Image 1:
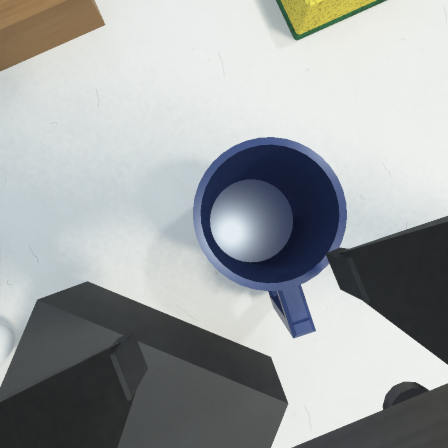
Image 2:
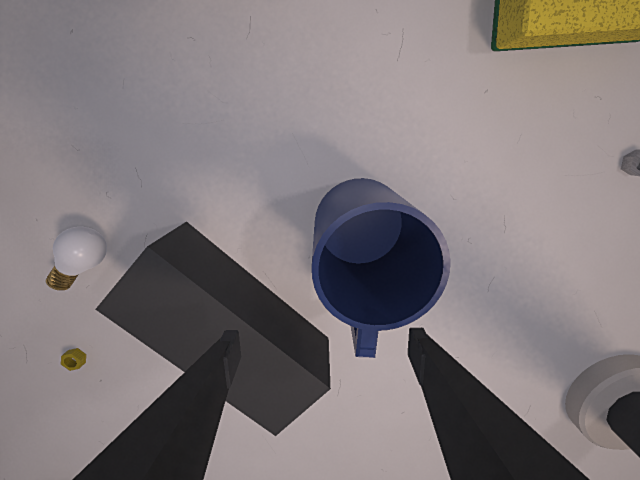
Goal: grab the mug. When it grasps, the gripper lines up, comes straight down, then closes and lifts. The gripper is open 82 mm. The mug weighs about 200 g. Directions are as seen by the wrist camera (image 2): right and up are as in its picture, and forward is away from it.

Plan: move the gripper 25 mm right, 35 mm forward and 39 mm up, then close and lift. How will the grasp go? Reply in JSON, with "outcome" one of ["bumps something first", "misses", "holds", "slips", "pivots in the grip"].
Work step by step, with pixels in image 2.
Open fingertips: (297, 259) and (434, 257)
Their height above the table: 64 mm
Way in: clear.
The fingers overlap it by 30 mm from their tips.
Width at the pads: 69 mm
Once gripped, the pads press on it head-on.
Weight: about 200 g
Center of mass: (365, 248), 2 mm horizontally from the middle of where it's gripped
The pads can hold that.
Answer: {"outcome": "holds"}

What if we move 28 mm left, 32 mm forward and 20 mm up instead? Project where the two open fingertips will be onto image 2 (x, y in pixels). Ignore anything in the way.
(205, 293) and (345, 290)

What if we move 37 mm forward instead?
(255, 324) and (391, 322)

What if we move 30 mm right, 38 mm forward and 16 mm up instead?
(304, 297) and (440, 295)

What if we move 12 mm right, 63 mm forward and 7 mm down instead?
(280, 325) and (401, 323)
